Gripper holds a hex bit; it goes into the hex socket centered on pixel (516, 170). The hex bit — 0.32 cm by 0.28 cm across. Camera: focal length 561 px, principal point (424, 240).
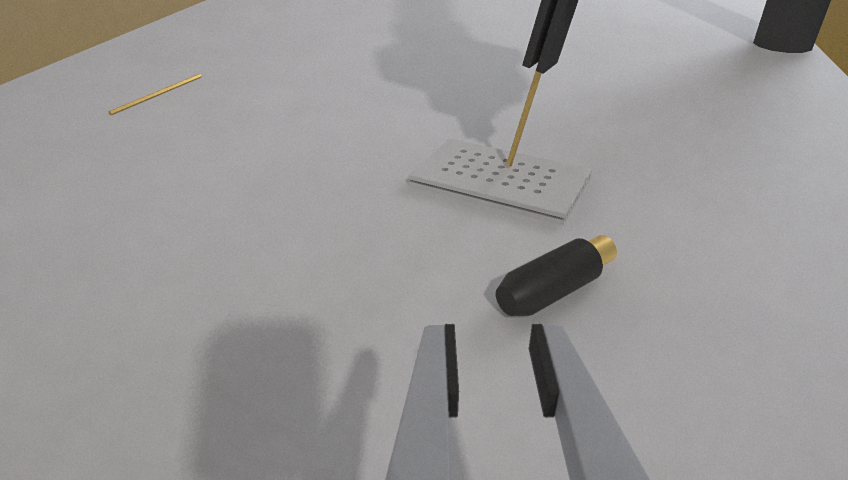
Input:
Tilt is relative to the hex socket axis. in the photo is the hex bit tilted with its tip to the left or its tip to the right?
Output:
left

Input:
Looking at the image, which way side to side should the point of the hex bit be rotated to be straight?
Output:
Right

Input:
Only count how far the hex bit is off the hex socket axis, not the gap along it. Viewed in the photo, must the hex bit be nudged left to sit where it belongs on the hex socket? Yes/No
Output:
No

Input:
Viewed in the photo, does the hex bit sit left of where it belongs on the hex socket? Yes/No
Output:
Yes

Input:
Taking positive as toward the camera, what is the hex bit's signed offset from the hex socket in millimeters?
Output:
-1.8 mm

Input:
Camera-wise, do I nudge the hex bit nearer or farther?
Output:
nearer

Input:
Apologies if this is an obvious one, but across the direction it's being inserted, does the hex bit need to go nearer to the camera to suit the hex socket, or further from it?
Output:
nearer

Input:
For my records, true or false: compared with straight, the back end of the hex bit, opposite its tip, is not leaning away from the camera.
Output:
True
